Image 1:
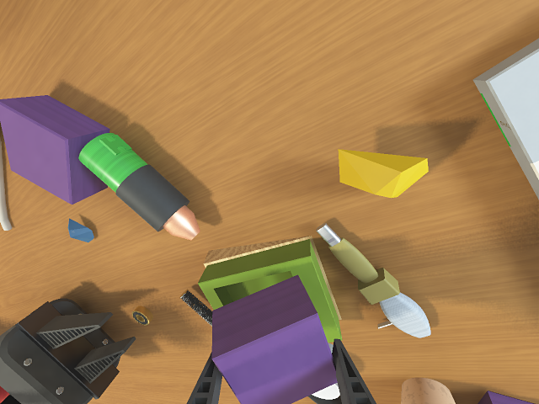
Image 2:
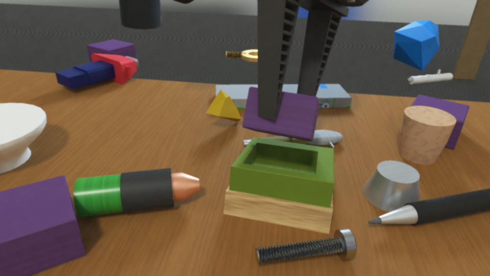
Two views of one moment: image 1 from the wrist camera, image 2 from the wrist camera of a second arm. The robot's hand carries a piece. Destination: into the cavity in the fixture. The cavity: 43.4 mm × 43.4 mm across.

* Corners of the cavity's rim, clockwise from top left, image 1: [213, 288], [290, 270], [315, 331], [244, 343]
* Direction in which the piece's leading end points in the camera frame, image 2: [-0.18, 0.98, 0.01]
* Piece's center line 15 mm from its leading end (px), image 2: [283, 112]

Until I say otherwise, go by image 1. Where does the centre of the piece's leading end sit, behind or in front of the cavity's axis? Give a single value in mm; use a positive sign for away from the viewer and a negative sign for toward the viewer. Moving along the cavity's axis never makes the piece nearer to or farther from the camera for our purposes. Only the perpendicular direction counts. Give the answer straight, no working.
-6.4

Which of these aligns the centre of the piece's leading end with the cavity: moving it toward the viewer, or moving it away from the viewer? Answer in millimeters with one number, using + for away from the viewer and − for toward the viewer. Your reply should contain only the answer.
6.4

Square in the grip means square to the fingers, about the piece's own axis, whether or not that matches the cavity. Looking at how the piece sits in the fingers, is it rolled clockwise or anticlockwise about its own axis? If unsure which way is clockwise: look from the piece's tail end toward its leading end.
Anticlockwise

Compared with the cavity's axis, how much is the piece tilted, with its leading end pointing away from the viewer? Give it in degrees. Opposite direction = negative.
6

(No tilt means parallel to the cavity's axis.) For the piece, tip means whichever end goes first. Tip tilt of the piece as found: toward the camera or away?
As found, the tip is tilted 6° away from the camera.

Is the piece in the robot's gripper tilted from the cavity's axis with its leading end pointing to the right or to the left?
Left

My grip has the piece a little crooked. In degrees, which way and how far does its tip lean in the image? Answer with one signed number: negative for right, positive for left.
17°
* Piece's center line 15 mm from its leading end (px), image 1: [276, 349]
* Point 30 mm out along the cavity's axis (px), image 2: [288, 111]
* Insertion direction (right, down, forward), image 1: [0.11, -0.40, 0.91]
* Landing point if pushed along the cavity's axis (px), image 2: [277, 153]
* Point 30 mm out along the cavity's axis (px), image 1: [257, 365]
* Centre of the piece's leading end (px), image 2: [279, 135]
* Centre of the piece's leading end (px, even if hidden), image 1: [269, 322]
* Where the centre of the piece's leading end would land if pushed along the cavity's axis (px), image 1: [272, 302]
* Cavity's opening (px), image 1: [265, 310]
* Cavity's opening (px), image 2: [283, 156]

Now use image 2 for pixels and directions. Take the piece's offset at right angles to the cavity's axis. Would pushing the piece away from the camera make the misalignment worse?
Yes

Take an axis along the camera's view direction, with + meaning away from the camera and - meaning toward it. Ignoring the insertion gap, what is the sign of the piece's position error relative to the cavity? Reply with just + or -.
+
